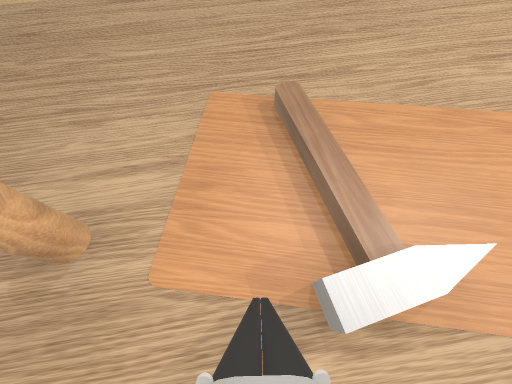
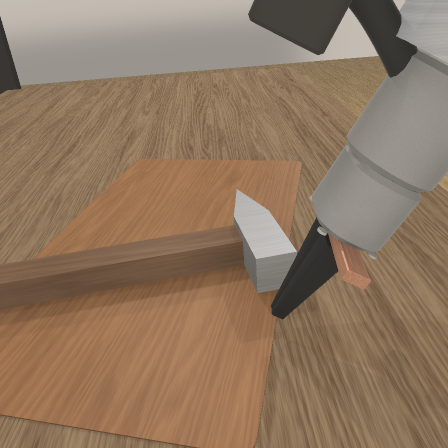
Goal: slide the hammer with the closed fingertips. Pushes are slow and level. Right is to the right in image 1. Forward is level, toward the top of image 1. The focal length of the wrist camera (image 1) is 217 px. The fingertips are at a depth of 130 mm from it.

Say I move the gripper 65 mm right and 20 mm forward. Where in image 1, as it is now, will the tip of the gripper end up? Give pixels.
(361, 267)

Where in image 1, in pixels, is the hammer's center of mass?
(381, 265)

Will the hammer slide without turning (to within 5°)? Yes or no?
Yes

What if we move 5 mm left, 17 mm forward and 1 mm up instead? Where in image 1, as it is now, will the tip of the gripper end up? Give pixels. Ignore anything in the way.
(253, 273)

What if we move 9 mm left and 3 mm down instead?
(245, 303)

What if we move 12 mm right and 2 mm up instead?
(281, 303)

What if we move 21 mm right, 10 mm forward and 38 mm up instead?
(305, 277)

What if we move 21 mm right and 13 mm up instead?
(300, 302)
